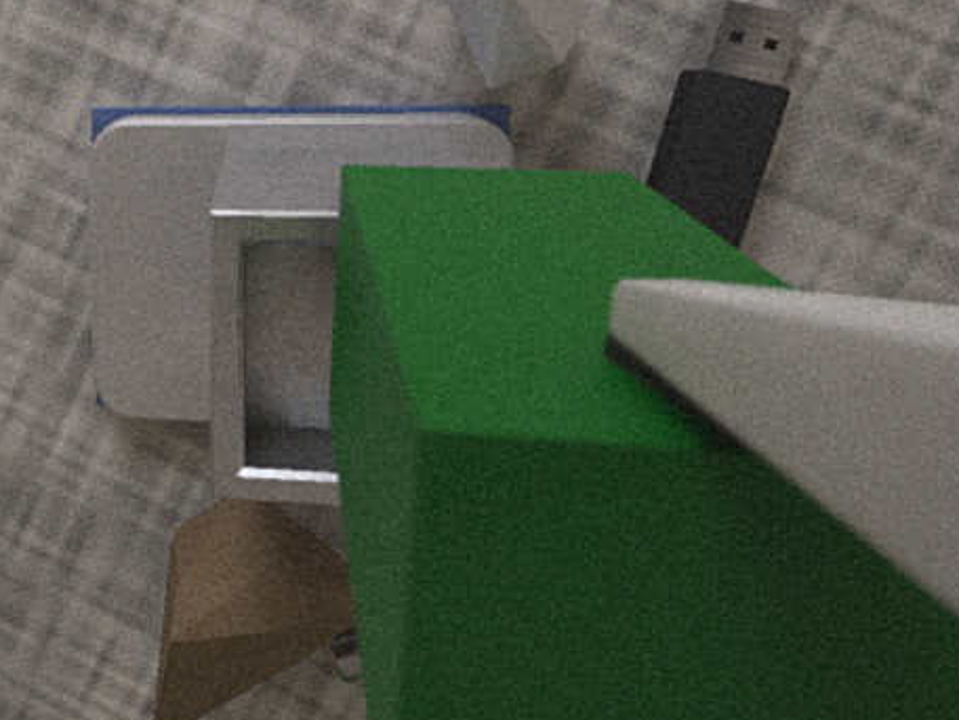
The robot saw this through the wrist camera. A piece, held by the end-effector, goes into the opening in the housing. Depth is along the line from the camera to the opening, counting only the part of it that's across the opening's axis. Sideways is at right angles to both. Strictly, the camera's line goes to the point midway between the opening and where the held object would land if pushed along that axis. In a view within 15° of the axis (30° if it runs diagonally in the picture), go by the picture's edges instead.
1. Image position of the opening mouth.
[365, 364]
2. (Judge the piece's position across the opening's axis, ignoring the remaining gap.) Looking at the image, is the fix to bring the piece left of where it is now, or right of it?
The fix is to bring it left.
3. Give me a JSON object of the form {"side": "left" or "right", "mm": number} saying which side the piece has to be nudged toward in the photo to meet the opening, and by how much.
{"side": "left", "mm": 13.8}
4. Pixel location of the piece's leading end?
[470, 295]
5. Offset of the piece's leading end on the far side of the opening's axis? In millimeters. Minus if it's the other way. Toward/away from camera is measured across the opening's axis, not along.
-5.8
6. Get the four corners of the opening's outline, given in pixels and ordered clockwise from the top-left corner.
[244, 245], [499, 249], [487, 484], [243, 470]
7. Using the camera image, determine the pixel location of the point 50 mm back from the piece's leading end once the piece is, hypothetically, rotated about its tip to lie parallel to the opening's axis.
[625, 518]
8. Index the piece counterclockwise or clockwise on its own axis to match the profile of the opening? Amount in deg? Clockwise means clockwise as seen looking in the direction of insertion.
Counterclockwise, 1 deg
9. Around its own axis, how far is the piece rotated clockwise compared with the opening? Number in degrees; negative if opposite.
1
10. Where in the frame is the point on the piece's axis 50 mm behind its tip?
[617, 572]
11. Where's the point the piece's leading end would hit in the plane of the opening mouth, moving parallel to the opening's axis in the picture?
[457, 278]
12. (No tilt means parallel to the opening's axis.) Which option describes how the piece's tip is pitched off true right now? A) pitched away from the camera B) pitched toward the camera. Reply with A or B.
B
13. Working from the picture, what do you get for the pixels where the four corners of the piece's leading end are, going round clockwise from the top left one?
[341, 164], [628, 172], [596, 425], [328, 406]
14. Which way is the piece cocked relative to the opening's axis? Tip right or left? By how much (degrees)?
Right, 2 deg
